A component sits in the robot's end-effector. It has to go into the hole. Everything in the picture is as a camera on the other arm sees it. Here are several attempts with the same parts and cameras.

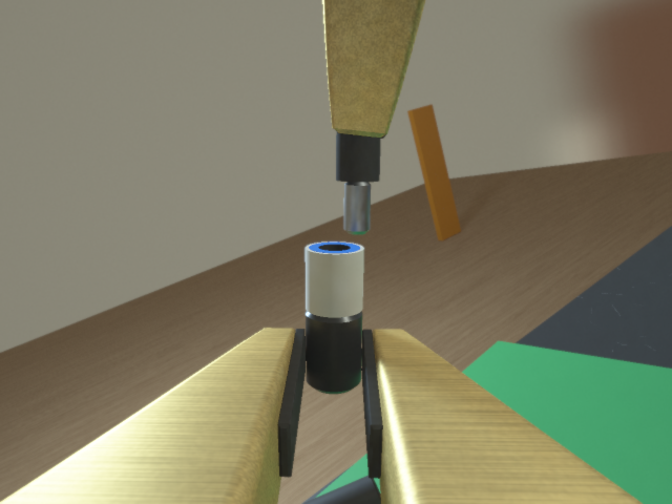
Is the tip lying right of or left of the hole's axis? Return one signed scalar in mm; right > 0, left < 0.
4.4

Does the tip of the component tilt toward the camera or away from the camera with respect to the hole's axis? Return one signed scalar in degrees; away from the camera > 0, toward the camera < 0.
0

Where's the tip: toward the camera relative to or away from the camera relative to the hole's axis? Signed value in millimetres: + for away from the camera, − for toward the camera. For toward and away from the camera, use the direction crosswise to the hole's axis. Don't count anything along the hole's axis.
10.3

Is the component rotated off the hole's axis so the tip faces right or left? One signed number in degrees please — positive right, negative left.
0

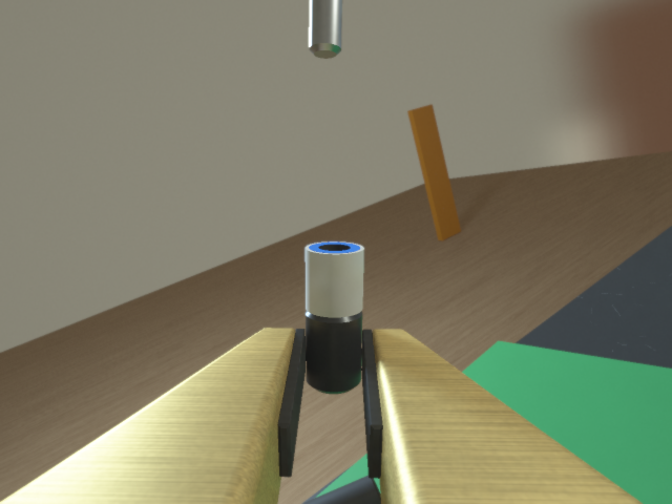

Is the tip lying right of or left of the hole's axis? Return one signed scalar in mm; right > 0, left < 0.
-1.9

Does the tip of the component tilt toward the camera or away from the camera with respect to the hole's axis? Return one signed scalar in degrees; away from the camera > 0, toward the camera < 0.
-11

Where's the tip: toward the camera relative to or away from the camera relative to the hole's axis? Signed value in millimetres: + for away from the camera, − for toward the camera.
-2.8

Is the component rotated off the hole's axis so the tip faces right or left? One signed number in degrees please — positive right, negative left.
-1

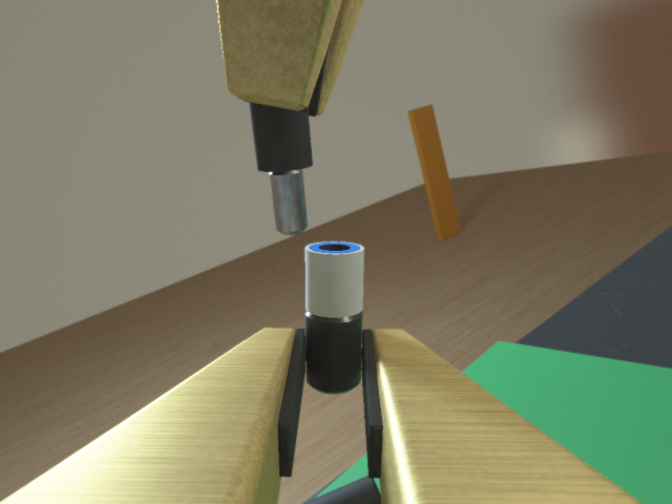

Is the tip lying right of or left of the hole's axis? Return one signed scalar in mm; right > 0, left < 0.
-7.6

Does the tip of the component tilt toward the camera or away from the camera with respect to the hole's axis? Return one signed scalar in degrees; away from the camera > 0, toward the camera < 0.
6

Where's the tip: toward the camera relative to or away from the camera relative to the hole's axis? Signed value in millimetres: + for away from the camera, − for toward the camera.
-8.9

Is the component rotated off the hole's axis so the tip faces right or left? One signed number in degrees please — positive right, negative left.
5

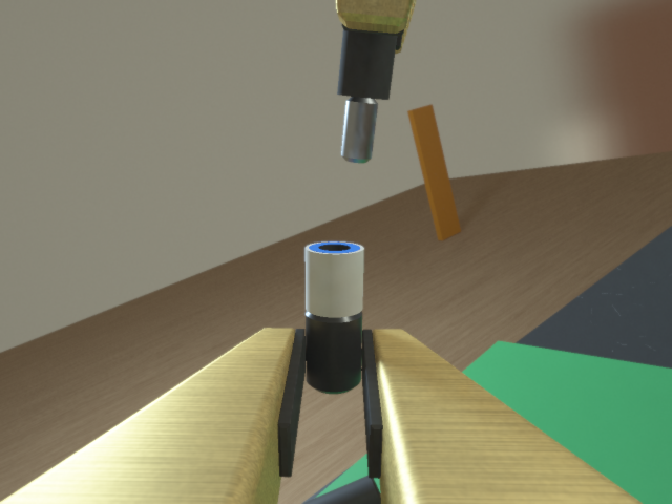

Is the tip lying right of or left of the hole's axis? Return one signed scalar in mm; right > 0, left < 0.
3.7

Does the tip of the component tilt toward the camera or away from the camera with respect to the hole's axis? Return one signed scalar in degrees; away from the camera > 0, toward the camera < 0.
6

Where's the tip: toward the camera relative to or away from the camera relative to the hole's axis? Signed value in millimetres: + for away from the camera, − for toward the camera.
-1.8

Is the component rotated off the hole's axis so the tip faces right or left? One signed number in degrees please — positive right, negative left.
-5

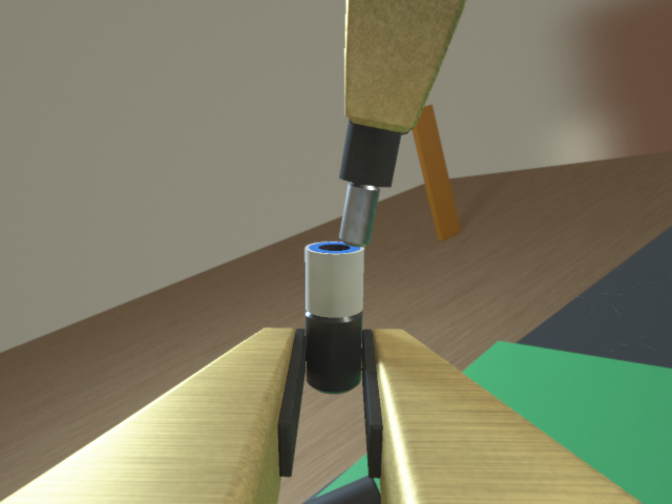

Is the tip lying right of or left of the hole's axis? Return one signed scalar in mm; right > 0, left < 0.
3.5

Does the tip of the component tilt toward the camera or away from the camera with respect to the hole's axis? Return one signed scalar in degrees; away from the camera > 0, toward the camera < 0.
2

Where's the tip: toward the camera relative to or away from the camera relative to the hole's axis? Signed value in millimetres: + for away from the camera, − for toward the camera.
-7.1

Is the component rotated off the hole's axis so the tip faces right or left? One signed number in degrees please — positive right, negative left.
-9

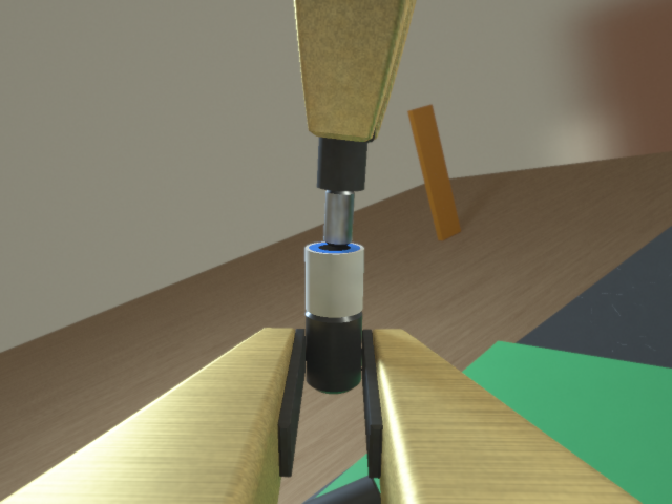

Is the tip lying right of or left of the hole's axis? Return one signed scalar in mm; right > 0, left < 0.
0.5

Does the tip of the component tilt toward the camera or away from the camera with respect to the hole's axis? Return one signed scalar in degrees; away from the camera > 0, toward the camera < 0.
3

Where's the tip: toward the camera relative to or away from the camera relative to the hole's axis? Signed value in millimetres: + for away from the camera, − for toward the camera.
1.5

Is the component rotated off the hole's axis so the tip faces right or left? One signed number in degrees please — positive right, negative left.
-3

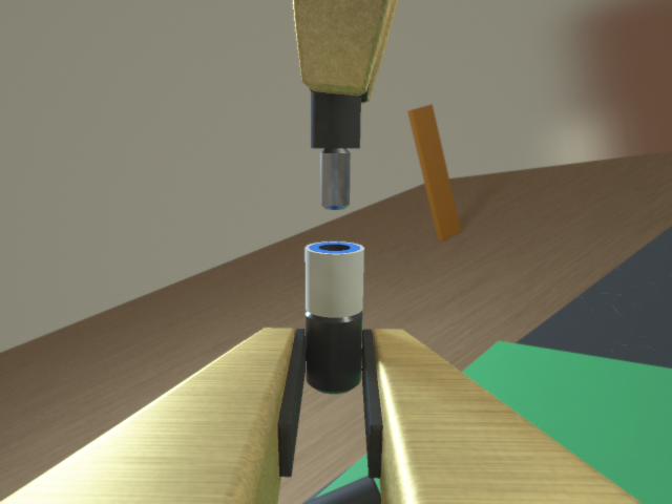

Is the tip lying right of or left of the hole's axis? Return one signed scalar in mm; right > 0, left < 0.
0.0

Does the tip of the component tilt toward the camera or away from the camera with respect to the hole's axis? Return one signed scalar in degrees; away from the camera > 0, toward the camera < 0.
0

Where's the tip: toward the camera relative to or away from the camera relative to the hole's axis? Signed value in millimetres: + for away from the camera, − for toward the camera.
0.0

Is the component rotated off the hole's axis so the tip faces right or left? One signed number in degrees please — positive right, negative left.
0

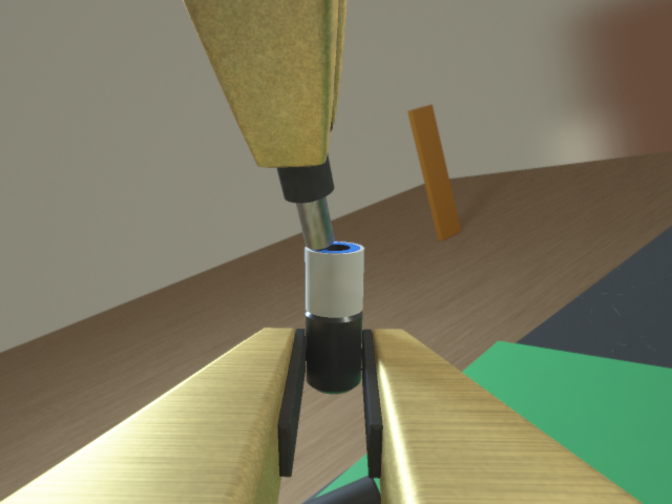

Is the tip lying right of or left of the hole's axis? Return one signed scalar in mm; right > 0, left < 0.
-2.6

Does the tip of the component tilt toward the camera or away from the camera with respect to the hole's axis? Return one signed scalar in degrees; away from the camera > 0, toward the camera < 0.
17

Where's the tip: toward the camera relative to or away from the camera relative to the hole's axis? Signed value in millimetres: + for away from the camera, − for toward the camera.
-2.1

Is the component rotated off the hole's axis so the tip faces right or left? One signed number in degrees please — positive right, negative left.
11
